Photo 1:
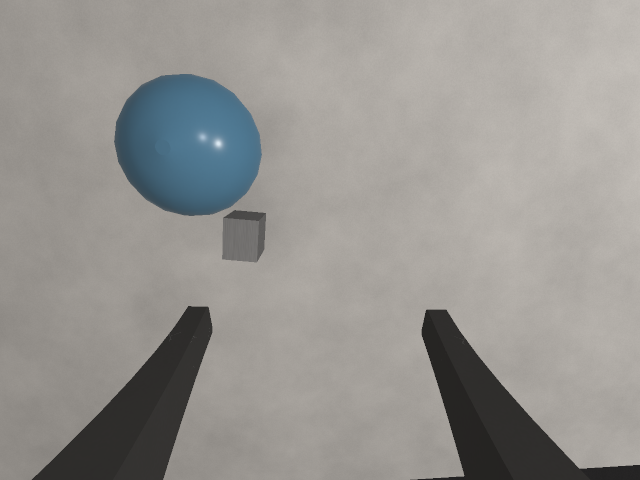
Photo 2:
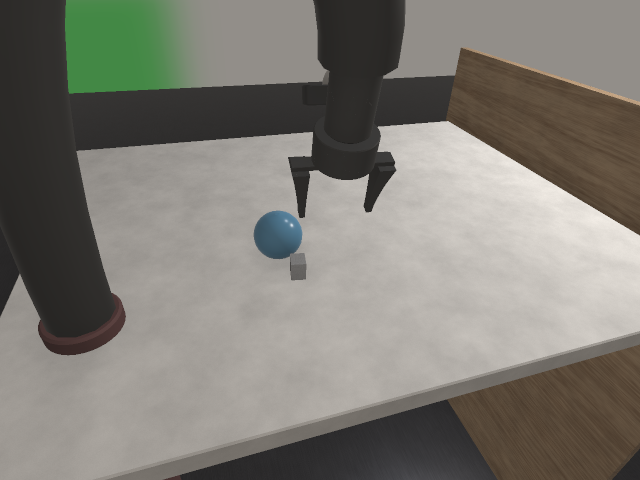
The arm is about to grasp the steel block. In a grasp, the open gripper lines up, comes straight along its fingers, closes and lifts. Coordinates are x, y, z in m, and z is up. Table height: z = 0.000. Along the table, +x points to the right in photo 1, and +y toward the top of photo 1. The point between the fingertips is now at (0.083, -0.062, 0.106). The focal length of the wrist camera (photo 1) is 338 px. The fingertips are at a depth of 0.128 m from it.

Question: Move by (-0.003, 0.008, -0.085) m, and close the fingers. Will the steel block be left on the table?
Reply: Yes
